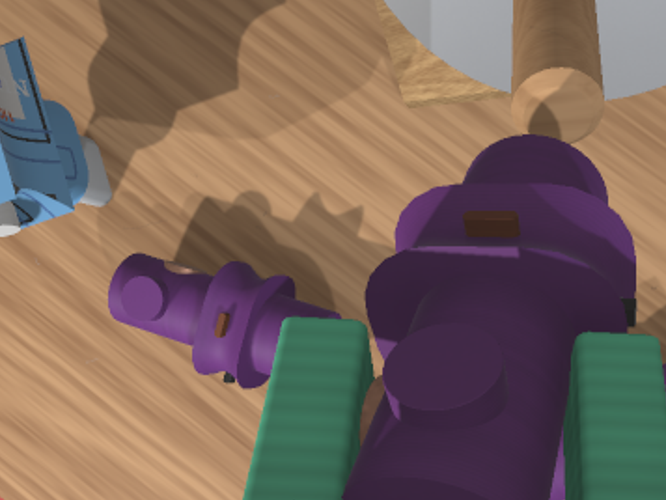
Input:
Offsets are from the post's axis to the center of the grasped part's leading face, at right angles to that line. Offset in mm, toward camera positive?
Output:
-4.4 mm
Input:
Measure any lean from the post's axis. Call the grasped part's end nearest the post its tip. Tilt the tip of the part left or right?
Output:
Left
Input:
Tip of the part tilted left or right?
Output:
Right
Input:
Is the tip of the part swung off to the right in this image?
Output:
Yes.
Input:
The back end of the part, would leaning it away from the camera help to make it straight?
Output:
Yes
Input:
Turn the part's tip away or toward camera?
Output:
toward
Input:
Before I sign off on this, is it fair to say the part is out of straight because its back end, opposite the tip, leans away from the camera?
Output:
No
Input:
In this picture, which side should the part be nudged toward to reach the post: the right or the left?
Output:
It should be nudged toward the right.
